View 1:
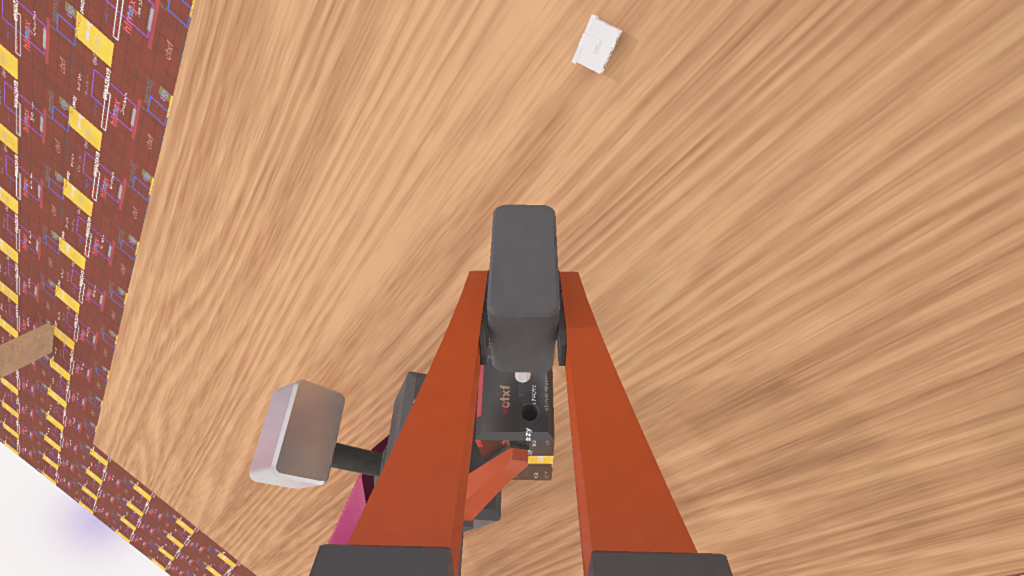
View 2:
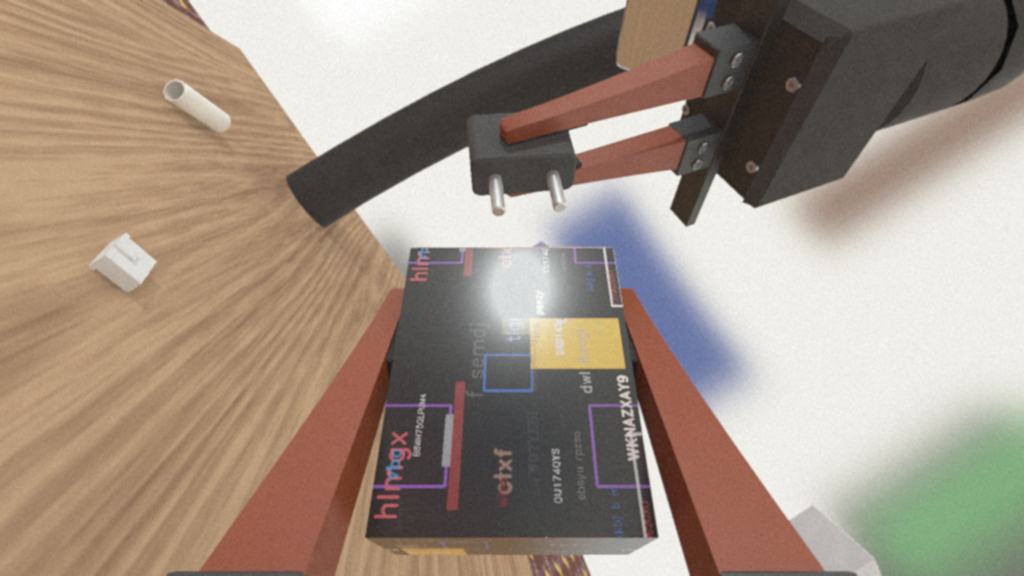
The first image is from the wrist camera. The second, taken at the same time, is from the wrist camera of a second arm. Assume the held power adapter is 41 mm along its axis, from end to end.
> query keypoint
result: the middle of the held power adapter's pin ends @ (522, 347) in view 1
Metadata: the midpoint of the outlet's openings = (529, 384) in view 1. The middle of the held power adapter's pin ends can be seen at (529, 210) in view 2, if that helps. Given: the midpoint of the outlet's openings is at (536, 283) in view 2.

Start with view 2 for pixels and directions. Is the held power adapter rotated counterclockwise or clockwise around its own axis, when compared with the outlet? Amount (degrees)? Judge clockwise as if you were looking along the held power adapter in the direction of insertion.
0°
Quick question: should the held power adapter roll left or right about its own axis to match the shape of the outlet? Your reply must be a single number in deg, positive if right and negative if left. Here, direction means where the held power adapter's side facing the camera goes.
0
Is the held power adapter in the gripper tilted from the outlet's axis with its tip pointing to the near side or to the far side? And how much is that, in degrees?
near side, 2°
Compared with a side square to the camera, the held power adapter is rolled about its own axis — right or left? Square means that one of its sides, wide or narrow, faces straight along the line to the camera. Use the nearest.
right
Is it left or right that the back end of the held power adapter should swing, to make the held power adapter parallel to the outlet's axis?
right
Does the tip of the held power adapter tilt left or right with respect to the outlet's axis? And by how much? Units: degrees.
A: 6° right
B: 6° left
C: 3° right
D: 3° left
A
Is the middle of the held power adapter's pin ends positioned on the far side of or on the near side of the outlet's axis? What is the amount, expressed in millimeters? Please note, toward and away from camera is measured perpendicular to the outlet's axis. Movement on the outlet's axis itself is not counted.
near side, 1 mm
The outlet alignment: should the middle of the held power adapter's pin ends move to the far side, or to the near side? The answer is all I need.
far side
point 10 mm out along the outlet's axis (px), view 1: (528, 373)
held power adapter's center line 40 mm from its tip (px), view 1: (523, 256)
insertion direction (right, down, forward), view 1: [0.05, 0.54, 0.84]
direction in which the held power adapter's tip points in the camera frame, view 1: [0.01, 0.62, 0.78]
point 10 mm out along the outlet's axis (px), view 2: (535, 255)
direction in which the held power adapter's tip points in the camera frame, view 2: [0.10, 0.79, -0.60]
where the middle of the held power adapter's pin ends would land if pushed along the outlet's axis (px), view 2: (531, 280)
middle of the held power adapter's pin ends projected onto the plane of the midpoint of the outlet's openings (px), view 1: (525, 381)
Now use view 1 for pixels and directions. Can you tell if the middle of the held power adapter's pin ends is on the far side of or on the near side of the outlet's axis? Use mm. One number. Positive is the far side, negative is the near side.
+1
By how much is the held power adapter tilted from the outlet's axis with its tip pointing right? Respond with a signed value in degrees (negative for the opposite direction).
-3
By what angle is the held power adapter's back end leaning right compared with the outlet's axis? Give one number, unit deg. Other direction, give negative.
+3
